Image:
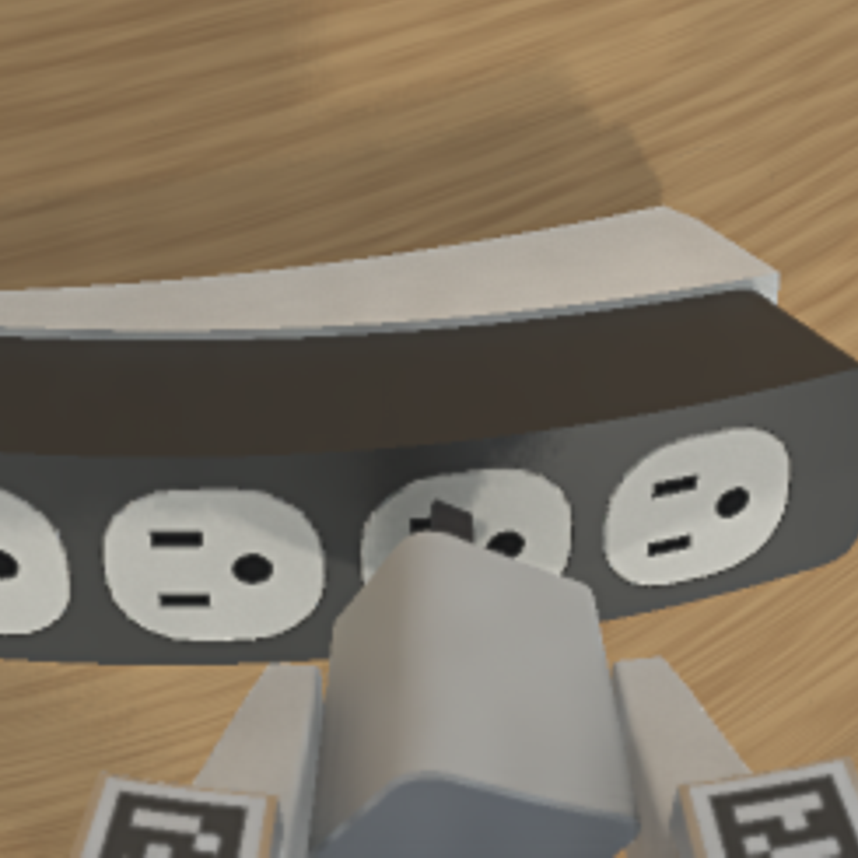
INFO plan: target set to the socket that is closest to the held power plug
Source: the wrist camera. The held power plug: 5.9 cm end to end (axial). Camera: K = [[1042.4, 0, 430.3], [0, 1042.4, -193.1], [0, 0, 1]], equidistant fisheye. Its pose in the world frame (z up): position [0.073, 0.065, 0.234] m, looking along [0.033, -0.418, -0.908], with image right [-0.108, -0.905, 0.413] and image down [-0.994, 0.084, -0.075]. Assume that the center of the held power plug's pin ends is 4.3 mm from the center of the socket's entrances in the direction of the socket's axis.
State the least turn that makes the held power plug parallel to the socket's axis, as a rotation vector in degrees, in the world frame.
[11, 3, -1]
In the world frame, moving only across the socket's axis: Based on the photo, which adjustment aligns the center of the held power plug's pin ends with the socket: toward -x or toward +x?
-x
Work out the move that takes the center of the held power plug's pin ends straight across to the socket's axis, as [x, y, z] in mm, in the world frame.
[-4.7, -1.7, 0.5]
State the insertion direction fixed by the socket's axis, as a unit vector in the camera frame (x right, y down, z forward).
[-0.19, 0.08, 0.98]
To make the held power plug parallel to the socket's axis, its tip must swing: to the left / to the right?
Left
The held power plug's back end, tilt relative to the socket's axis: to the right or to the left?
Left
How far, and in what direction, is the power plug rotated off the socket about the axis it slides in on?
29 degrees clockwise
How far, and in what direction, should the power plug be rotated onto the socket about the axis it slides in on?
29 degrees counterclockwise
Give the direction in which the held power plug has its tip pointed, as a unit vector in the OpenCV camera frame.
[0.00, 0.00, 1.00]
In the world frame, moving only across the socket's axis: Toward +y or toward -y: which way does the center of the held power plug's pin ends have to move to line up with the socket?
-y
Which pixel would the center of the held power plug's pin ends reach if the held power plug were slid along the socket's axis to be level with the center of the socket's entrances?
[454, 531]
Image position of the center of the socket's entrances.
[468, 551]
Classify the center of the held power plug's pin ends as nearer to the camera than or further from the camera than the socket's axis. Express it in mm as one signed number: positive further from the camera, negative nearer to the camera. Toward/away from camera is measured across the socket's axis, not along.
-4.9
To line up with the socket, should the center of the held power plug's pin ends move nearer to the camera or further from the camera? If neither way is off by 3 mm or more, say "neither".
Further
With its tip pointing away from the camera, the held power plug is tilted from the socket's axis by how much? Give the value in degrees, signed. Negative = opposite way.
-1
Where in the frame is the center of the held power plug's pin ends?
[460, 546]
